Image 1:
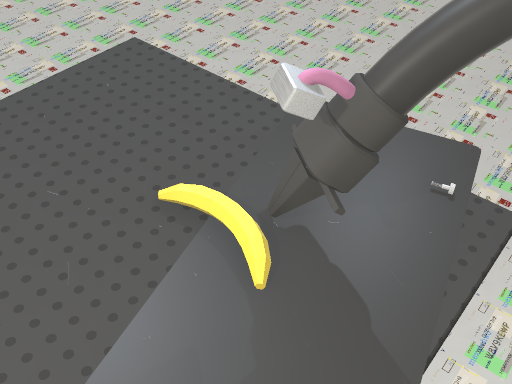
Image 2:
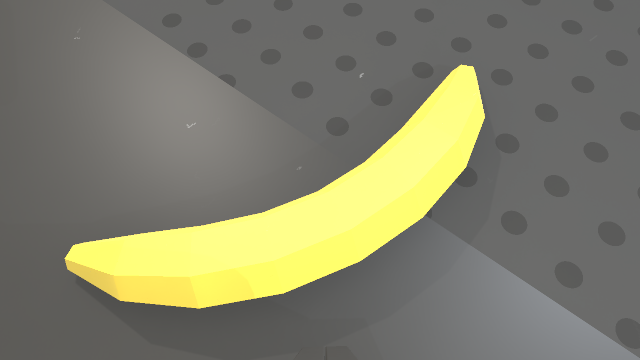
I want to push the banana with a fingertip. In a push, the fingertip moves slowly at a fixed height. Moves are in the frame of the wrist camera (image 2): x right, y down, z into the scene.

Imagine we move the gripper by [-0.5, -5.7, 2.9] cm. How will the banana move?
It slides, and turns clockwise by about 20° (seen from above).
